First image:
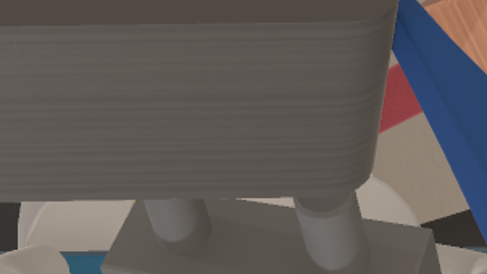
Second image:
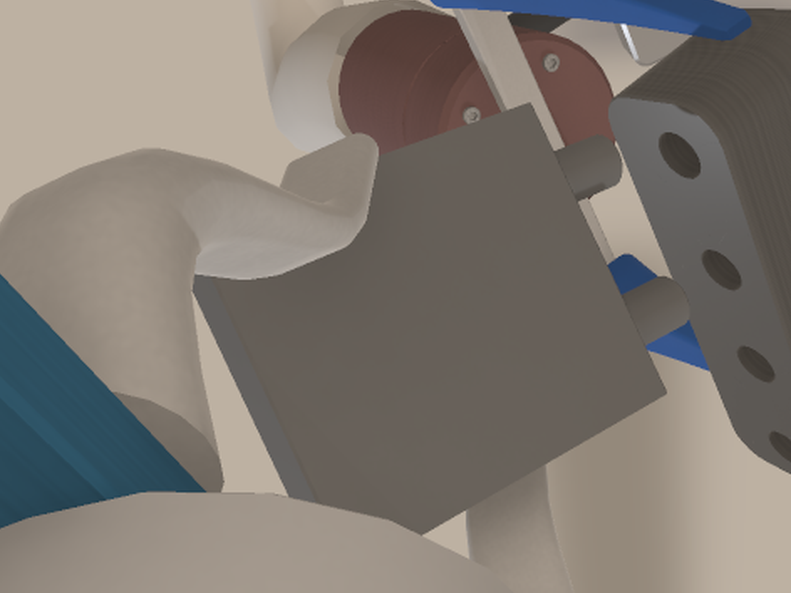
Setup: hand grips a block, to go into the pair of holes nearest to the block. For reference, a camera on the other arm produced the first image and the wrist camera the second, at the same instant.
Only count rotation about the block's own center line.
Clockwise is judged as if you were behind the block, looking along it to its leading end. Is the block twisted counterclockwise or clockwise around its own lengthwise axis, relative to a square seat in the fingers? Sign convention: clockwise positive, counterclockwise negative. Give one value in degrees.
-28.6
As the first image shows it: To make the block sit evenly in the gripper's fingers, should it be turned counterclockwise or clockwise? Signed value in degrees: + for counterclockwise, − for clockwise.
+28.6
